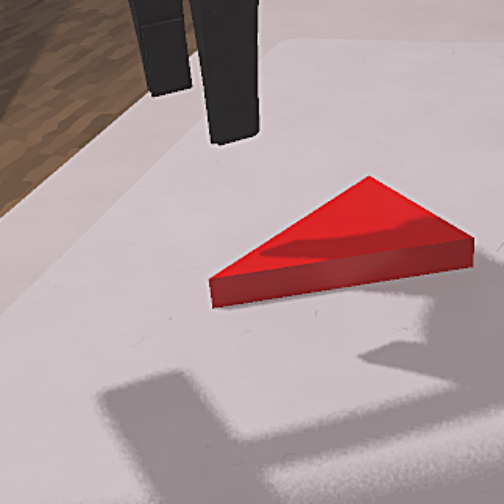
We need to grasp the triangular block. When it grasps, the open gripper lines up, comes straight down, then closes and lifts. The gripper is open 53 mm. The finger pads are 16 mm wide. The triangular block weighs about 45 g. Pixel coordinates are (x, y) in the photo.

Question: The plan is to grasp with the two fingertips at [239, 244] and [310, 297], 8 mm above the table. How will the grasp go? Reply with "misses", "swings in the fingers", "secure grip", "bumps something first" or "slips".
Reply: secure grip
